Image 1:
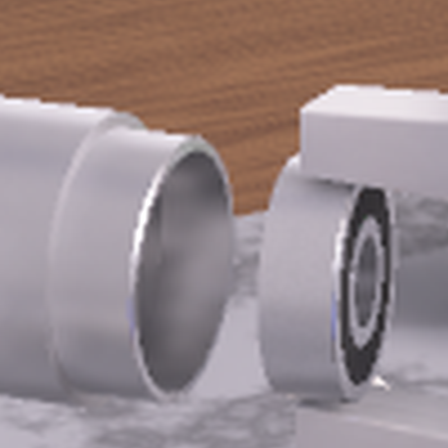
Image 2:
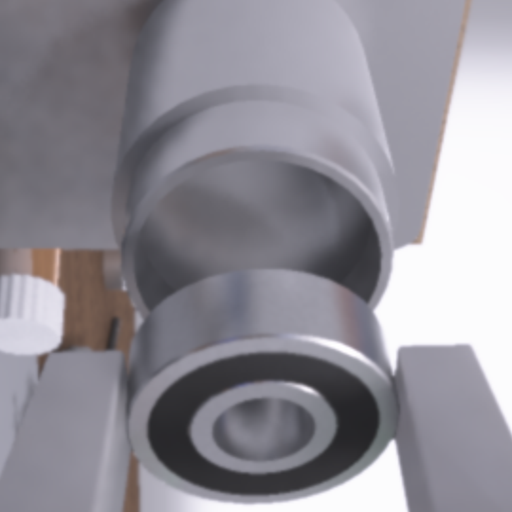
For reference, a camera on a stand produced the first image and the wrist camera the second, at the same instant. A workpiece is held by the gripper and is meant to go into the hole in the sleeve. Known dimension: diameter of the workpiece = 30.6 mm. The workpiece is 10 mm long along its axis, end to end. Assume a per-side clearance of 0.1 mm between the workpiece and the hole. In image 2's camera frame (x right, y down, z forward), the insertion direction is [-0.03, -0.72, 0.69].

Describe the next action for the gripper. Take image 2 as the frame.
Tilt the workpiece's tail end 5° to the near side, pivoting on its leading end. Shift the workpiece 4.4 mm to the near side. Then guide it straight in.
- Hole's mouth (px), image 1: (185, 272)
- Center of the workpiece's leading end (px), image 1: (291, 276)
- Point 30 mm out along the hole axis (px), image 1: (410, 303)
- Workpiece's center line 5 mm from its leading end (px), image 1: (330, 279)
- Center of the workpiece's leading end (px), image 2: (258, 366)
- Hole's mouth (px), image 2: (257, 270)
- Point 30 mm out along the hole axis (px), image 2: (267, 450)
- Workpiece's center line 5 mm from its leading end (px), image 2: (261, 398)
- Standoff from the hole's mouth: 12.7 mm
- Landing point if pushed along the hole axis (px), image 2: (255, 298)
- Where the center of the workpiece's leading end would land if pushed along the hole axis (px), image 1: (198, 263)
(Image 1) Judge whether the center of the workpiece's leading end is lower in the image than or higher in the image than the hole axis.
Higher
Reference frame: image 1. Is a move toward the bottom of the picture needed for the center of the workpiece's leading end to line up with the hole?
Yes
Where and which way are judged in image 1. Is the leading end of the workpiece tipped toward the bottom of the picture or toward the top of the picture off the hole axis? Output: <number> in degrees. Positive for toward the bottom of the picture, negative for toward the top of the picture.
+3
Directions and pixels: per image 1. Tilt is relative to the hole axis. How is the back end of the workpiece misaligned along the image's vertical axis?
Tilted up
